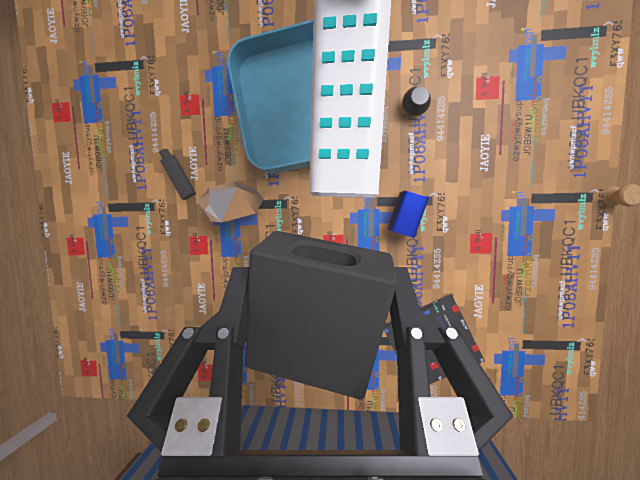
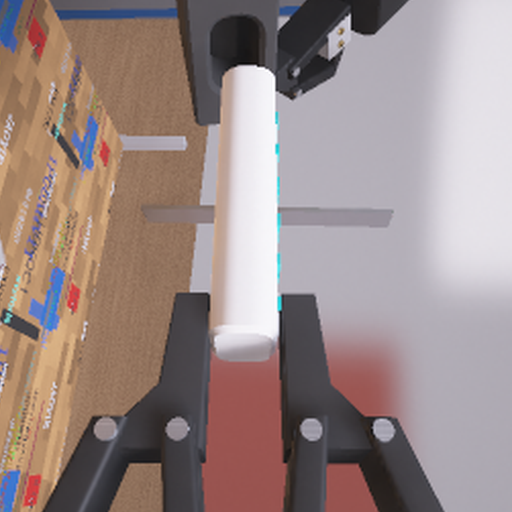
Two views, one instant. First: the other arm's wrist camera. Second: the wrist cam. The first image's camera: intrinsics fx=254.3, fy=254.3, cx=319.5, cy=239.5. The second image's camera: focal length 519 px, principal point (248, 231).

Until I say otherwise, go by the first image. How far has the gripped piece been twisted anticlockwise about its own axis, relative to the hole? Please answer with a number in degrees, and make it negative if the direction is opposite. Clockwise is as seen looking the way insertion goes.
1

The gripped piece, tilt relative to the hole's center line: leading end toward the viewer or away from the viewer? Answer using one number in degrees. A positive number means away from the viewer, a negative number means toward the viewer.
-12

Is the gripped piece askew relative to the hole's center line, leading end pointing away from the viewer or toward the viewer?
toward

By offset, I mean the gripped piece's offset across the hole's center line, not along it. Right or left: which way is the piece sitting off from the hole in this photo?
right

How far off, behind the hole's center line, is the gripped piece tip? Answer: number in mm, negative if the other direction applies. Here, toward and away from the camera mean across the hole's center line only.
0

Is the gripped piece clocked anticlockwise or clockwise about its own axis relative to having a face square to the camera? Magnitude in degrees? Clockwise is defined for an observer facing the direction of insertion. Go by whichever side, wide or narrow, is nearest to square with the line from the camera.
clockwise, 4°
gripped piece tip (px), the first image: (343, 197)
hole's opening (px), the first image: (324, 251)
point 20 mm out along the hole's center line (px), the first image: (330, 212)
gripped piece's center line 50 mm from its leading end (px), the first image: (348, 75)
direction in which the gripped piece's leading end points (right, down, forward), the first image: [-0.03, 0.99, 0.15]
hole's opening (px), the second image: (235, 58)
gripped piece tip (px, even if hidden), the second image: (248, 96)
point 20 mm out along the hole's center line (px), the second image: (245, 92)
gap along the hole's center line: 28 mm
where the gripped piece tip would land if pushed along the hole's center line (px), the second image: (235, 48)
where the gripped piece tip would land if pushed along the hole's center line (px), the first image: (333, 253)
